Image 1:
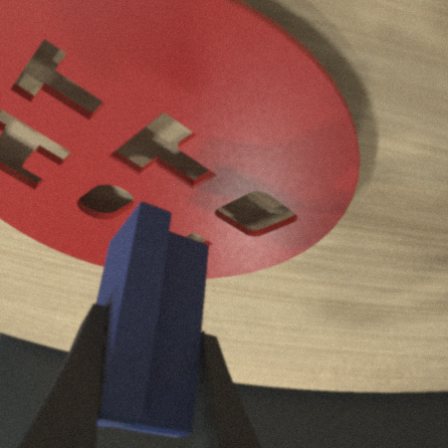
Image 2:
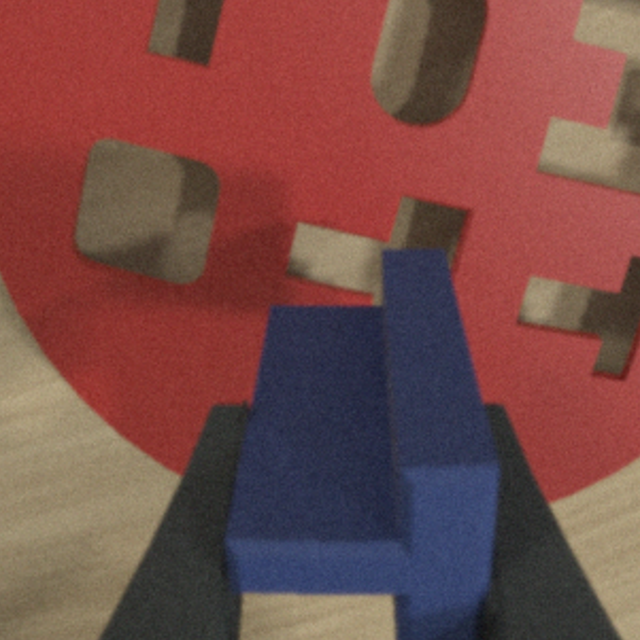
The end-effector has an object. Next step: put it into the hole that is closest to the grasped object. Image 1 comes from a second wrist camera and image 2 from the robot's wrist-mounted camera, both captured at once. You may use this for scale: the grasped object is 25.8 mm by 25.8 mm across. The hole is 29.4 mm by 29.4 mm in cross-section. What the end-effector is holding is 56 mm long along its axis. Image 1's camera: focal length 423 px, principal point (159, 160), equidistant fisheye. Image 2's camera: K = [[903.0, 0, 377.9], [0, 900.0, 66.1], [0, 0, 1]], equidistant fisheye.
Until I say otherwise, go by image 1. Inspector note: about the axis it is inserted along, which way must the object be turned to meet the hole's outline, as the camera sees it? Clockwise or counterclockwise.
clockwise
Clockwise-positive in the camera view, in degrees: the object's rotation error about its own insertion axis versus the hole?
-14°
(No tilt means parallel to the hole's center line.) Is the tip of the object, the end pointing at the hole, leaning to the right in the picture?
No
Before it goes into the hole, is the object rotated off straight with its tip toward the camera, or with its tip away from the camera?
It's rotated with its tip away from the camera.
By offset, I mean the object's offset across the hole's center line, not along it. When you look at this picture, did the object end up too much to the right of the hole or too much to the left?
right
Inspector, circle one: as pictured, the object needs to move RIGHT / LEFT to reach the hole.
Left
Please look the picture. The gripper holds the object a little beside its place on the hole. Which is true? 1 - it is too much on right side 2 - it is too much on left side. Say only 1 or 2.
1
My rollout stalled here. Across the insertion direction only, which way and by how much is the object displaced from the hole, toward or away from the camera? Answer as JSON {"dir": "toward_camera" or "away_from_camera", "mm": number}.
{"dir": "away_from_camera", "mm": 1.9}
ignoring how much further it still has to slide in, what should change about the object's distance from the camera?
make it closer
